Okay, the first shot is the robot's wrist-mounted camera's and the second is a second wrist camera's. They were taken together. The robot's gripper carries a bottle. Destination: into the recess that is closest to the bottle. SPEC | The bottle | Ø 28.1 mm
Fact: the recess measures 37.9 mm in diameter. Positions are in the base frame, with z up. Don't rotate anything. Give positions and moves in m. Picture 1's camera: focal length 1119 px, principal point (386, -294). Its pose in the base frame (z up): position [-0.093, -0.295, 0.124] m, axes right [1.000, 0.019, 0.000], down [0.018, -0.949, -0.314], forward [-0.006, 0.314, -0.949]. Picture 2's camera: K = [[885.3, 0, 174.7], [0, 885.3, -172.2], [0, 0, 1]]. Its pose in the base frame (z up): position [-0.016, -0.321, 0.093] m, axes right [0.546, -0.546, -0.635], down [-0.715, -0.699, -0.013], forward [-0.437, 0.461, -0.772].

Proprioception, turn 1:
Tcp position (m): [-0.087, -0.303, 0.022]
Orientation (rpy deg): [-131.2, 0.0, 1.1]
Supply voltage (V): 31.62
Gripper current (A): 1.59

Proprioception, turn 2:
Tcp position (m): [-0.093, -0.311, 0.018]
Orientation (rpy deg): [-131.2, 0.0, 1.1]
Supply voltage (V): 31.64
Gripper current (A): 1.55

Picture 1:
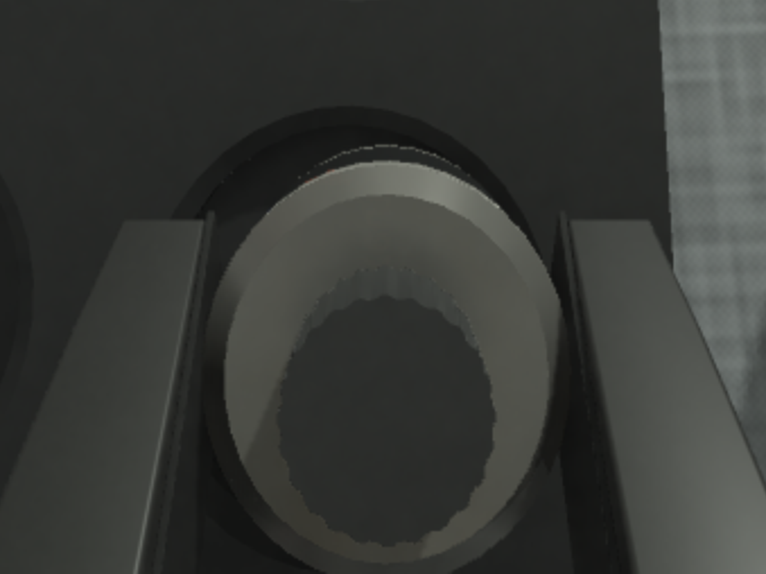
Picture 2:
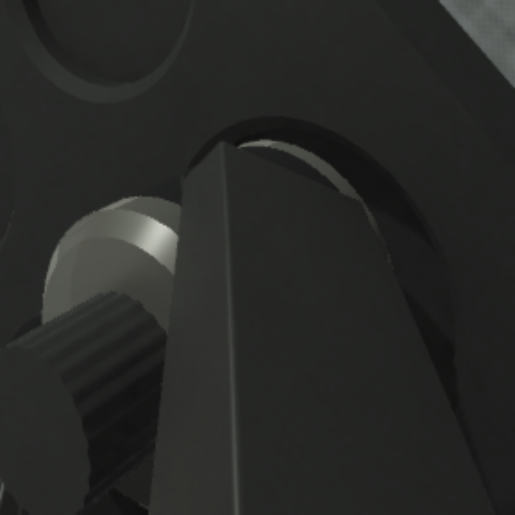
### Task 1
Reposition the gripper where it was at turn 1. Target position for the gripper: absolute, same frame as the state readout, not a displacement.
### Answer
[-0.087, -0.303, 0.022]
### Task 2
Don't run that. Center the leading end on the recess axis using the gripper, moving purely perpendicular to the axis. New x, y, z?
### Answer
[-0.097, -0.314, 0.018]
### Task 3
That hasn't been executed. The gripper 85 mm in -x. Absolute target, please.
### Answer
[-0.178, -0.311, 0.018]
